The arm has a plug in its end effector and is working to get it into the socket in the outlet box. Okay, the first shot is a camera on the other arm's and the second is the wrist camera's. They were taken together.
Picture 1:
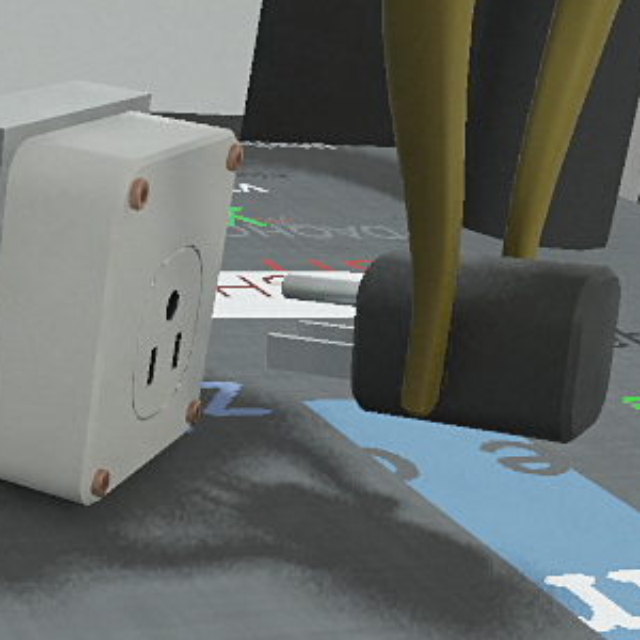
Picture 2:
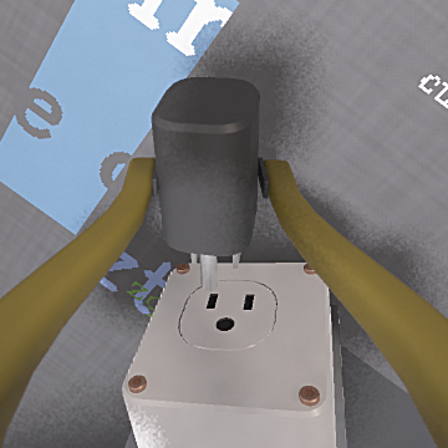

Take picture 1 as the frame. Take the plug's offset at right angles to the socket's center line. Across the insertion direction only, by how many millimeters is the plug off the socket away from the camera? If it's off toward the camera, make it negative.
-2.8 mm
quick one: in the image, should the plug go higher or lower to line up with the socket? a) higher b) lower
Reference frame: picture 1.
b
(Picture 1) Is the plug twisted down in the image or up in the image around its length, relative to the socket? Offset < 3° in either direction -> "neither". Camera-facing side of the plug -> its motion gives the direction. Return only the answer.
neither
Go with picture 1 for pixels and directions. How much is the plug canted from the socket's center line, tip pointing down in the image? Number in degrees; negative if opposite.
5.3
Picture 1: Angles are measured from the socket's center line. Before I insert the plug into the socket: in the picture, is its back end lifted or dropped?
Lifted
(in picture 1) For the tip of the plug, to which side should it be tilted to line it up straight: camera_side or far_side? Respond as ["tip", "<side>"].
["tip", "camera_side"]
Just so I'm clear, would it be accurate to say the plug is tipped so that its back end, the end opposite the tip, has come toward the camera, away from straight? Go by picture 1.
Yes
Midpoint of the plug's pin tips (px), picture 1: [284, 316]
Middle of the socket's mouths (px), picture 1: [168, 334]
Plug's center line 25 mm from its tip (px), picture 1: [410, 332]
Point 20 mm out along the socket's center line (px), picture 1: [263, 357]
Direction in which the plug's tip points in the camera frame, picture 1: [-0.80, -0.20, 0.56]
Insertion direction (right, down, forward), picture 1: [-0.88, -0.29, 0.38]
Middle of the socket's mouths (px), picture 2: [228, 311]
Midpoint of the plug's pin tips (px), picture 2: [213, 271]
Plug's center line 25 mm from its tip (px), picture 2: [210, 205]
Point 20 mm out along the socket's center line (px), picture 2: [219, 261]
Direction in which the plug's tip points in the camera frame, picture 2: [0.05, 0.85, 0.52]
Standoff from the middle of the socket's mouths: 22.6 mm
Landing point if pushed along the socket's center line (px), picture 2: [223, 330]
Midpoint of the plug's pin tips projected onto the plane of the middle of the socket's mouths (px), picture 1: [174, 290]
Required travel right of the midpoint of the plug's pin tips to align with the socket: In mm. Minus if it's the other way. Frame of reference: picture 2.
2.4
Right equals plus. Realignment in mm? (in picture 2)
2.4 mm
